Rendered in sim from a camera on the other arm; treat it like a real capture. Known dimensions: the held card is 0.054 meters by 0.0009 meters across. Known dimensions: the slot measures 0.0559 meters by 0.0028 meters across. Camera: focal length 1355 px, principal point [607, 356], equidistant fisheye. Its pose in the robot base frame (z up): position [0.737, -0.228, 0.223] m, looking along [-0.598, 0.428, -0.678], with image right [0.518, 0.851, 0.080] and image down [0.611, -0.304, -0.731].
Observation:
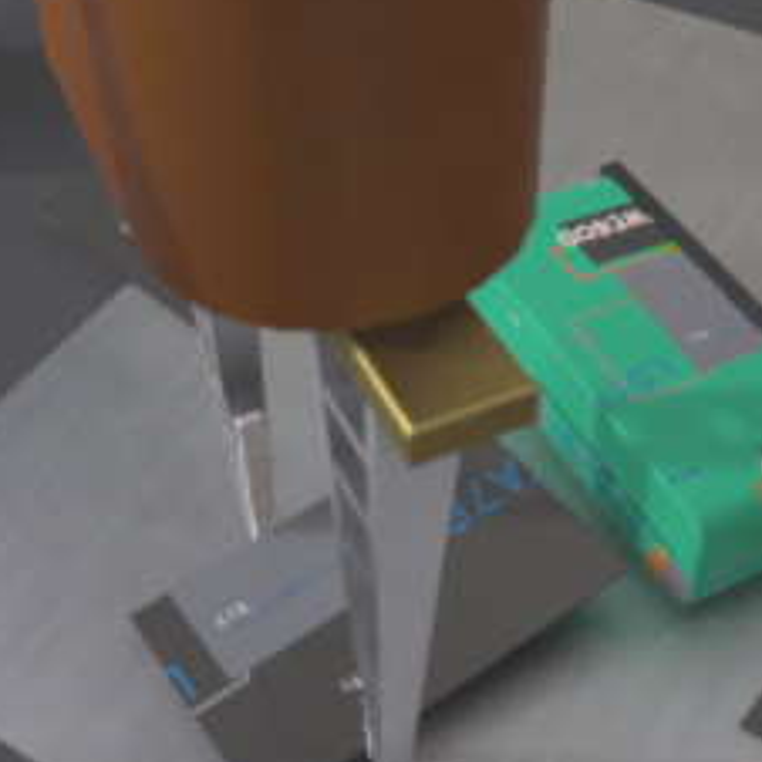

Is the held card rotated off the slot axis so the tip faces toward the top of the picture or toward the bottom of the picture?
Up
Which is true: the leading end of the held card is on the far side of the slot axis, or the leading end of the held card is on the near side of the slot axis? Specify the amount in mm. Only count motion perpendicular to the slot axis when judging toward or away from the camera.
0.1 mm to the near side
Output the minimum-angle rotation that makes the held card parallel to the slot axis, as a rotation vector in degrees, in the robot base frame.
[-6, 0, -9]
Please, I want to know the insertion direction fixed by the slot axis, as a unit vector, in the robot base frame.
[0.00, 1.00, 0.00]
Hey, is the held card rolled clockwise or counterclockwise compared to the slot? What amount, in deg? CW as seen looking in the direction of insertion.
0.0 deg
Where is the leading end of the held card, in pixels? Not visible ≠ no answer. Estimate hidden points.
[545, 486]
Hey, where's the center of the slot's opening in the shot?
[599, 465]
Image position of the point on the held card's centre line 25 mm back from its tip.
[447, 549]
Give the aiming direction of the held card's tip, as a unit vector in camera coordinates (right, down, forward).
[0.77, -0.47, 0.44]
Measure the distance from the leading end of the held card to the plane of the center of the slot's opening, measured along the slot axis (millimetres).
13.2
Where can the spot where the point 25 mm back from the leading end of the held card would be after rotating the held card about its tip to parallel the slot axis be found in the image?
[437, 528]
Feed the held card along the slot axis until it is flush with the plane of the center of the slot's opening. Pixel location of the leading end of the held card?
[599, 464]
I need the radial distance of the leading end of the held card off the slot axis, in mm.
0.1
